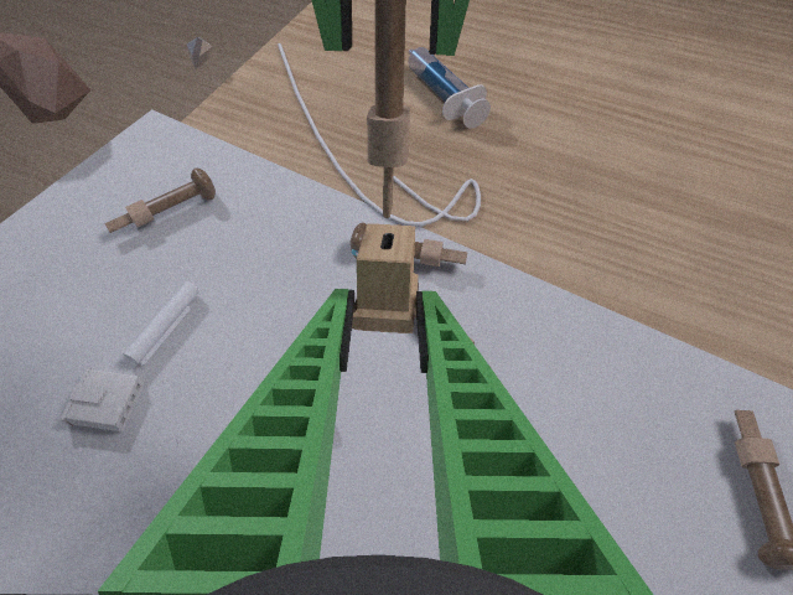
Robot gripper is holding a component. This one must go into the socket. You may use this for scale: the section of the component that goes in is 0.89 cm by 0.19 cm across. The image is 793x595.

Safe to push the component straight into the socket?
Yes. It's lined up and straight, so slide it straight in.
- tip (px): [387, 211]
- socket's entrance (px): [387, 241]
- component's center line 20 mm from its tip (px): [388, 137]
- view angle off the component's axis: 65°
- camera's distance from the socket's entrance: 15.2 cm
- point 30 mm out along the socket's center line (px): [388, 134]
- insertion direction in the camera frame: [-0.02, 0.83, 0.56]
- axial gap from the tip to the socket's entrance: 9.1 mm
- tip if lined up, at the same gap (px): [387, 211]
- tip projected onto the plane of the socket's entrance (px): [387, 241]
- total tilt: 0°
